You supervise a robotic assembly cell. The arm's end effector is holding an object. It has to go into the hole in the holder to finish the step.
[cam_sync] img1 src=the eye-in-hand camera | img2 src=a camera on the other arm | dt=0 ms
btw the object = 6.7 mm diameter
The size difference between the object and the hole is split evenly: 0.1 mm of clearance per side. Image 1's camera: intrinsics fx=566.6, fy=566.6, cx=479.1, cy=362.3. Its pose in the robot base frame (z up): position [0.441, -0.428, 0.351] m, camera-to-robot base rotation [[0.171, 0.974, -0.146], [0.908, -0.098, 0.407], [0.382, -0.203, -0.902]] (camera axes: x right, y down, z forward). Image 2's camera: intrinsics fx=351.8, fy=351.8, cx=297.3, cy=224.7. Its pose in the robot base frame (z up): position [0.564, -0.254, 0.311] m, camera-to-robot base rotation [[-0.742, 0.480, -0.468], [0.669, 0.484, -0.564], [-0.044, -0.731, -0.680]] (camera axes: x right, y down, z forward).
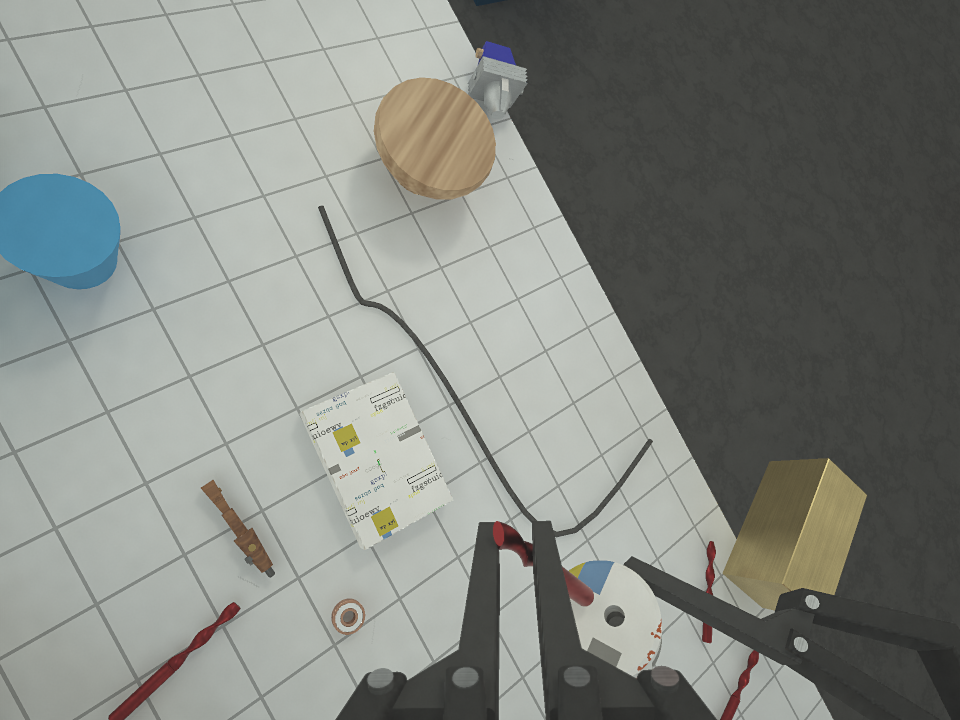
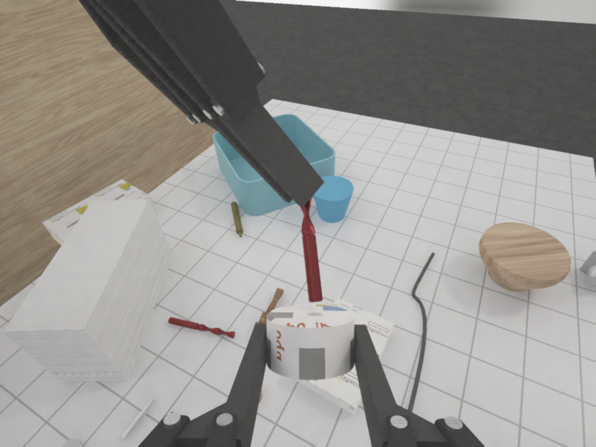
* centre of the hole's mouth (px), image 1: (614, 615)
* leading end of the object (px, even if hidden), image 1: (585, 596)
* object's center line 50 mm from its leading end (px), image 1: (529, 556)
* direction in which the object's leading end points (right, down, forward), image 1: [0.45, 0.53, 0.72]
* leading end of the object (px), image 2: (315, 301)
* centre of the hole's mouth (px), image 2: (314, 314)
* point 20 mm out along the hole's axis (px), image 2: (314, 268)
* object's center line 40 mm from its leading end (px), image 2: (306, 218)
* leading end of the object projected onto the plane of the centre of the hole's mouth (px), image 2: (316, 309)
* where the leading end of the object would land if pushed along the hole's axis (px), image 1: (586, 599)
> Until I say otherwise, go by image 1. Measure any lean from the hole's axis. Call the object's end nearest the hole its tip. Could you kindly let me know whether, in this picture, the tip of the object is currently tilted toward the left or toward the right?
The tip is tilted toward the right.
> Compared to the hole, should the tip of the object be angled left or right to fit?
Left.
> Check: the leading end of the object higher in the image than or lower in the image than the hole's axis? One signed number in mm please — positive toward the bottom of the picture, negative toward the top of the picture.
-6.0
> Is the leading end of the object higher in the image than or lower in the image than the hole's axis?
higher
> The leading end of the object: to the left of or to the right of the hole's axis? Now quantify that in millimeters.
left, 8.8 mm
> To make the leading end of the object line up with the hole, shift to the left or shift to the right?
right
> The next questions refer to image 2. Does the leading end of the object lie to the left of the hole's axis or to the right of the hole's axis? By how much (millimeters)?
right, 0.5 mm
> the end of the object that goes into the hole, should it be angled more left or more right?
left
